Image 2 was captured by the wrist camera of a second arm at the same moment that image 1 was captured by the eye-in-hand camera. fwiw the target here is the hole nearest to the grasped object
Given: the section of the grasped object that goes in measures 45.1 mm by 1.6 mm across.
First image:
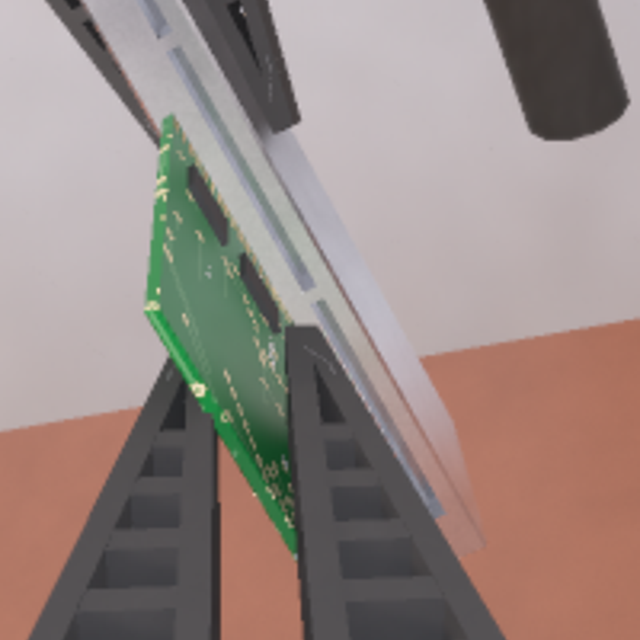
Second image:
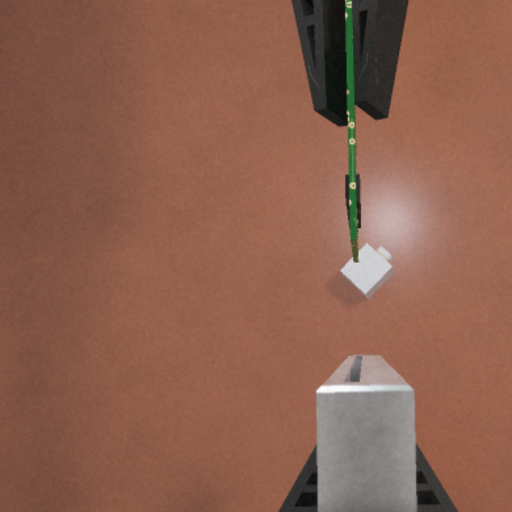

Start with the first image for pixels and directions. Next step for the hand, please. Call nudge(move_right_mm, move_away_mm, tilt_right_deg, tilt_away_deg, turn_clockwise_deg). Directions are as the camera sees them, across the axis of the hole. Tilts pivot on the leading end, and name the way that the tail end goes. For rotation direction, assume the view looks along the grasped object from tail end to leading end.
nudge(0.1, 0.2, 0, 0, 0)
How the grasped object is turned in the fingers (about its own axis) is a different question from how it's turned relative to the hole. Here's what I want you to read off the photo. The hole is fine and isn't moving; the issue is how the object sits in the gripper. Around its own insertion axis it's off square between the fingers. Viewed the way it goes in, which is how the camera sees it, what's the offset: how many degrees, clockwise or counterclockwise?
26 degrees counterclockwise
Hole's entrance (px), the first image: (243, 172)
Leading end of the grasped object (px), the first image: (246, 251)
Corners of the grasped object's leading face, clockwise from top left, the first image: (163, 120), (174, 114), (324, 375), (314, 380)
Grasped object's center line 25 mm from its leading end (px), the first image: (251, 336)
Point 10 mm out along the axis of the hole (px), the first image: (244, 196)
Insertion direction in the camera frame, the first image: [-0.01, -0.30, 0.95]
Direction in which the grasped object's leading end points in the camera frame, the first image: [-0.02, -0.30, 0.95]
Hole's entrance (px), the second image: (357, 363)
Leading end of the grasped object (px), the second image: (355, 252)
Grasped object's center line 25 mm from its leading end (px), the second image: (353, 161)
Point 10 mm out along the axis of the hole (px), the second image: (356, 326)
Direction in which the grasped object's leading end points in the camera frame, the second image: [0.02, 1.00, -0.04]
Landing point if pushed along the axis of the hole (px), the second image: (356, 363)
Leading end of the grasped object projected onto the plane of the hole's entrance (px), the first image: (242, 171)
